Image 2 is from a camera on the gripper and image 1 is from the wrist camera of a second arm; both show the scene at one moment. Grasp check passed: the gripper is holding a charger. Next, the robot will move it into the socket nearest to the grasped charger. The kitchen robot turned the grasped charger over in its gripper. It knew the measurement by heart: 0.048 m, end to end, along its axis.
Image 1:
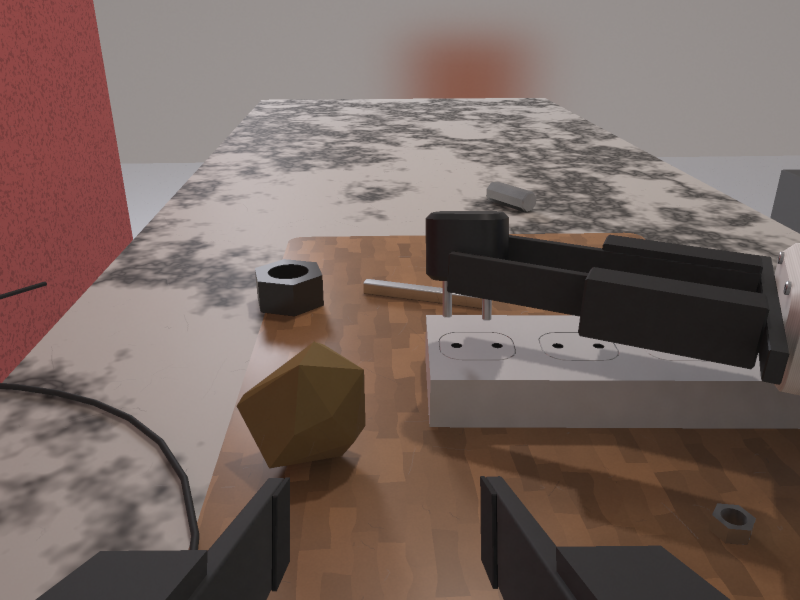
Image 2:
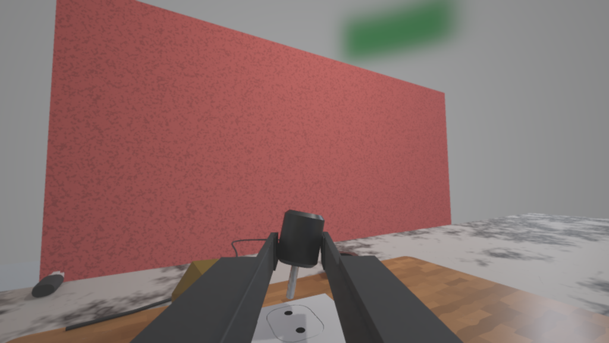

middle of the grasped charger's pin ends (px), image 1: (466, 318)
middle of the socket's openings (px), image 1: (476, 345)
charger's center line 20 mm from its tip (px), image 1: (466, 275)
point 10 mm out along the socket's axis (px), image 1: (477, 326)
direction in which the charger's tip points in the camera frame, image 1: [0.02, 0.98, 0.19]
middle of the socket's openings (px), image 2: (294, 321)
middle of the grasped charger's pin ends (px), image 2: (290, 292)
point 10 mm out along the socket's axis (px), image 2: (293, 303)
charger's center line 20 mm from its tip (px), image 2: (296, 258)
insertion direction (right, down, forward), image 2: [0.01, 1.00, -0.07]
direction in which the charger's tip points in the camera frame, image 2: [-0.19, 0.97, -0.17]
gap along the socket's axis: 14.3 mm
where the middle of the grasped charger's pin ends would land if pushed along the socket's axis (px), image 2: (290, 316)
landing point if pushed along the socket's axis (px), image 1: (465, 345)
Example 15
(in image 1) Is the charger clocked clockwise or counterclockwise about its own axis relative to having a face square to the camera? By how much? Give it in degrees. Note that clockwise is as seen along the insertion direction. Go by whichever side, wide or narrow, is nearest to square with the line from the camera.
18.2° clockwise
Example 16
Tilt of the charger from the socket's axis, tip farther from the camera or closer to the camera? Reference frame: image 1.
closer
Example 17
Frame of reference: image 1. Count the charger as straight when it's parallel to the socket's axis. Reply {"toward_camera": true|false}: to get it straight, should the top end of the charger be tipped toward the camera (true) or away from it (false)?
{"toward_camera": true}
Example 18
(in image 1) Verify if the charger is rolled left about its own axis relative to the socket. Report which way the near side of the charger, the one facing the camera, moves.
yes
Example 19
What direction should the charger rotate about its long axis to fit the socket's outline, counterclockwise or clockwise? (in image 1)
counterclockwise
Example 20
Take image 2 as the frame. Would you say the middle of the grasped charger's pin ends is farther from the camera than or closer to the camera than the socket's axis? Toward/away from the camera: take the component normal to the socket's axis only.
farther
